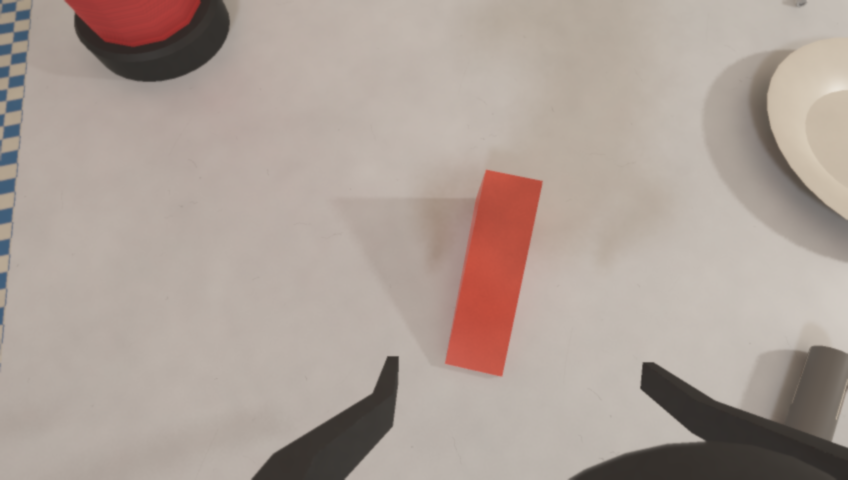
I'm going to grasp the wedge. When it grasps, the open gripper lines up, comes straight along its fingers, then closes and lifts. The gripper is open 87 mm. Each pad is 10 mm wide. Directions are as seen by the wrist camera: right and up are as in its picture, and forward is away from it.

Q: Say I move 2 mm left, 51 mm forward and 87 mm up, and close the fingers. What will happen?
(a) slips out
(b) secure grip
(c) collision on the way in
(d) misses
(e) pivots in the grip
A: d

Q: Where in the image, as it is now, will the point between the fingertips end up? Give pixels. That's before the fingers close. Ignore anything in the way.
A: [489, 159]

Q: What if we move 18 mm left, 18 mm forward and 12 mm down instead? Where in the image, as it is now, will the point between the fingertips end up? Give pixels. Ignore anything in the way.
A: [463, 386]

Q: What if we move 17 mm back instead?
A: [534, 392]

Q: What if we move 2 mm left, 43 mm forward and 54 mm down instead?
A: [492, 453]

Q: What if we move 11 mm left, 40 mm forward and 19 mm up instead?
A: [473, 301]
